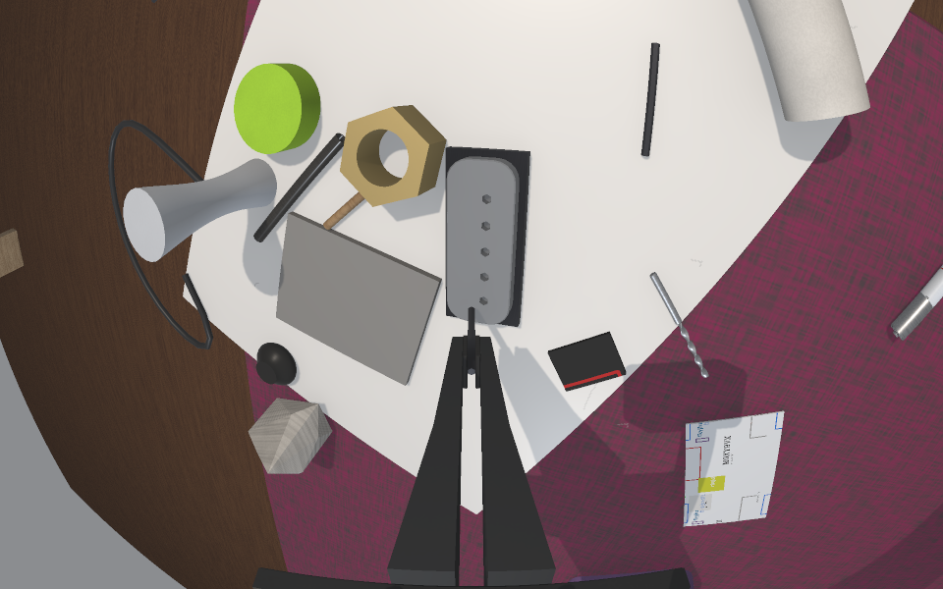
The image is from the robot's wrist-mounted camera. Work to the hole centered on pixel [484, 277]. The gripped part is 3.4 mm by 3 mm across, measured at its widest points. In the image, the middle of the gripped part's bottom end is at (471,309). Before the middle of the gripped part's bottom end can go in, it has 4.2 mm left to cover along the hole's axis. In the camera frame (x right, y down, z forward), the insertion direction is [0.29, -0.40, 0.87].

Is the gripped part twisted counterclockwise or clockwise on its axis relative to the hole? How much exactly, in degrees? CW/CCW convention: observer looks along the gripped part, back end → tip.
Can't tell exactly from this view: probably between 15 deg clockwise and 17 deg counterclockwise. A closer look or another angle would help.

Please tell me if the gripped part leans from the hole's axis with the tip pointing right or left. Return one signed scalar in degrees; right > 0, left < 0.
-17

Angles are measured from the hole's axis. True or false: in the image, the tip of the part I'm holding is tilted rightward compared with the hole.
False

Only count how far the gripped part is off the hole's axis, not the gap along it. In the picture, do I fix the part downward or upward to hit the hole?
Fix it upward in the picture.

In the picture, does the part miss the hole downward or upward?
It misses downward in the picture.

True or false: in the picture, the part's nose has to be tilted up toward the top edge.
False

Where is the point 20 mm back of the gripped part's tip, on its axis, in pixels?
(471,333)

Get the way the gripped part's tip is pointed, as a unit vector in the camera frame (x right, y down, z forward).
[0.00, -0.45, 0.89]

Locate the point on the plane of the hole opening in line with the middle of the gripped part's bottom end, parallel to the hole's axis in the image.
(474,305)

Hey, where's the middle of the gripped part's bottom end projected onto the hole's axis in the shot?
(481,280)
